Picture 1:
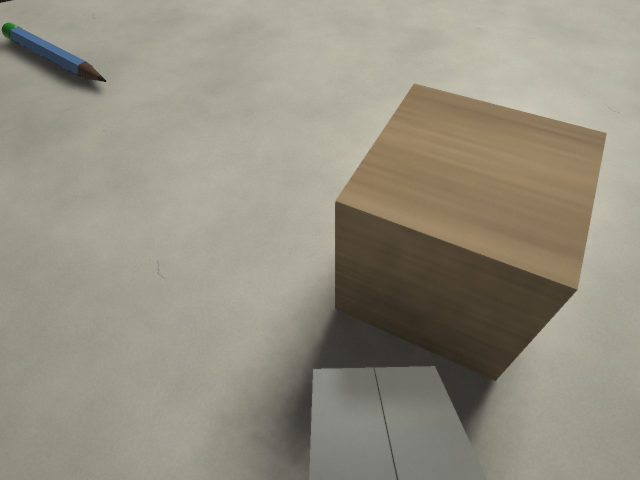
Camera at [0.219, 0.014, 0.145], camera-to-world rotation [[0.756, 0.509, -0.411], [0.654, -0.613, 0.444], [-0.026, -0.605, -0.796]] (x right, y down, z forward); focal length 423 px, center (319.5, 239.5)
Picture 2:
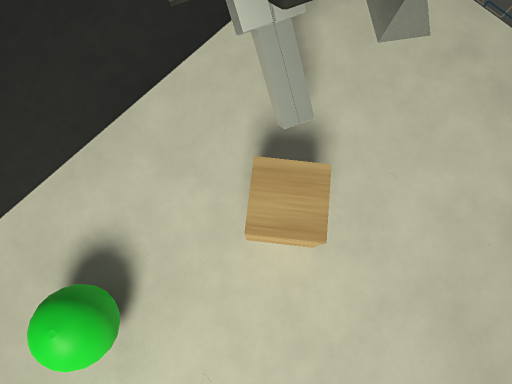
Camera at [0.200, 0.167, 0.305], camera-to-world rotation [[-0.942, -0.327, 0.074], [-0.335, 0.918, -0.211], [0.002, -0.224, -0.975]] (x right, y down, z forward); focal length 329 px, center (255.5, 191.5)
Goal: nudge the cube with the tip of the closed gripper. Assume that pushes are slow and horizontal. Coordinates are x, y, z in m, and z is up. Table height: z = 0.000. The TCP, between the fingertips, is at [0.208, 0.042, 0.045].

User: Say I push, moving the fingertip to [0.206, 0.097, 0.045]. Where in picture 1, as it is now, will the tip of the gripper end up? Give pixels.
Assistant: [481, 249]

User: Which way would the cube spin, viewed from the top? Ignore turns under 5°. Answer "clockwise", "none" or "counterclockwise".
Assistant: counterclockwise

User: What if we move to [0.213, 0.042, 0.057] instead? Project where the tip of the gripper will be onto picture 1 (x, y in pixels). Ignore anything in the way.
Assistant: [400, 405]

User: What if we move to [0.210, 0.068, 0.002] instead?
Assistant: [415, 388]

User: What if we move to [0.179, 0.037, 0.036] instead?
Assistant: [273, 357]

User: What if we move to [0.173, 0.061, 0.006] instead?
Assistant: [319, 328]

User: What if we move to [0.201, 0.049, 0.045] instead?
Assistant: [367, 365]

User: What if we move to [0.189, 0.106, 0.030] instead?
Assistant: [437, 232]

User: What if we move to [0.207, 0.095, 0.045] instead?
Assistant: [483, 256]
